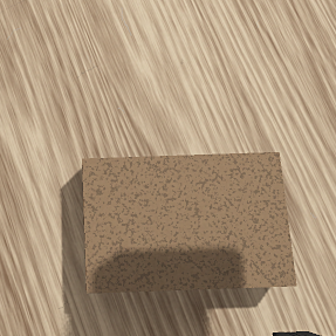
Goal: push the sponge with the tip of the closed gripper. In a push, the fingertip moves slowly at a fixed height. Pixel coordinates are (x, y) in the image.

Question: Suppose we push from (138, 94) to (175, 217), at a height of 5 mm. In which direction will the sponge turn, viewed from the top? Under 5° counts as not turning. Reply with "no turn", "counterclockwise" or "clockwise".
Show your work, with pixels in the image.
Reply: In the image, it goes mostly down.
The center of mass is at (180, 221).
The push's line passes through the center of mass.
Pushing down, through the center of mass, slides it with almost no turn.
Answer: no turn
